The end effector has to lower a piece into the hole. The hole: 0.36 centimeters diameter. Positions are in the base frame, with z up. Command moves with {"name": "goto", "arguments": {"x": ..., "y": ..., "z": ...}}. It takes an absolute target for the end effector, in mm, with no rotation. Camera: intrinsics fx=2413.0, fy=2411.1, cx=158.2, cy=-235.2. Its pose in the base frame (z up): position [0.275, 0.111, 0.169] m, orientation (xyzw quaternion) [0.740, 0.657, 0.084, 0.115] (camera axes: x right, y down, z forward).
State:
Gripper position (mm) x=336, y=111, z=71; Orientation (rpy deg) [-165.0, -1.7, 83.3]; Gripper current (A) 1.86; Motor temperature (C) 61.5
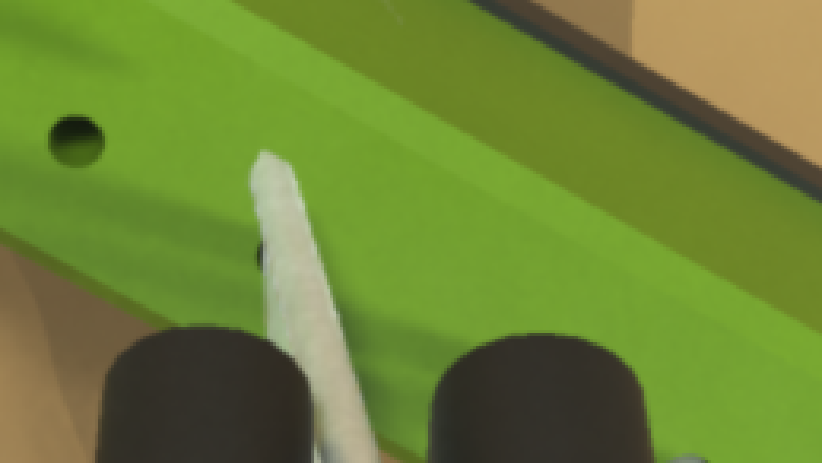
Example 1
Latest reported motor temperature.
61.5 C

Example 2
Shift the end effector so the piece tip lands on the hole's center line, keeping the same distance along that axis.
{"name": "goto", "arguments": {"x": 336, "y": 99, "z": 71}}

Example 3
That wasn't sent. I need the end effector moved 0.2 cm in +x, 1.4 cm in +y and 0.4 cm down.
{"name": "goto", "arguments": {"x": 338, "y": 125, "z": 67}}
